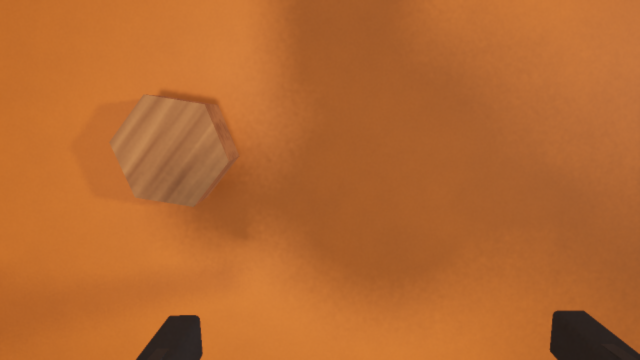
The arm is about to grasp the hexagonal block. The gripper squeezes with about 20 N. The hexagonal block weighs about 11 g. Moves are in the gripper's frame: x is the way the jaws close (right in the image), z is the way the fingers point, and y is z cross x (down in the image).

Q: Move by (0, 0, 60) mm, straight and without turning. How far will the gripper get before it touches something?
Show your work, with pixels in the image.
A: Path of the gripper's tip: (374, 333) to (356, 246)
Height above the table: 66 mm to 6 mm
Nothing is in the way.
Answer: All the way

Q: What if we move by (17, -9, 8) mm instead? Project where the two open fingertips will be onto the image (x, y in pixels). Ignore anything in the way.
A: (277, 284) and (607, 280)

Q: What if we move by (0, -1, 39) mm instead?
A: (238, 268) and (484, 264)
